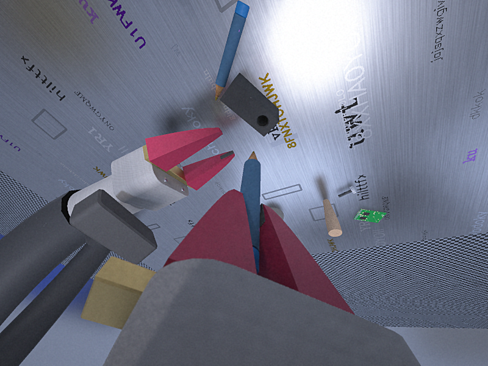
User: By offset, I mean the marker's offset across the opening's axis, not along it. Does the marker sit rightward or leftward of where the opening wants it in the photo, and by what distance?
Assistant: Leftward, 4.2 mm
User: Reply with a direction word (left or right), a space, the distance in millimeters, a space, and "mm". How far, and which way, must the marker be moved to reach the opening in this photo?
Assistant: right 4.2 mm
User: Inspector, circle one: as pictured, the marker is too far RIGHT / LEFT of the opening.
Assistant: Left
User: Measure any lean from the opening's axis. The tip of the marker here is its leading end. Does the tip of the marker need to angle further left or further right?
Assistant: Further right
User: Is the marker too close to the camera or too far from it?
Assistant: Too close
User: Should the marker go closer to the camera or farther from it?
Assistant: Farther
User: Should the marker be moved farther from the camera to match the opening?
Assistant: Yes
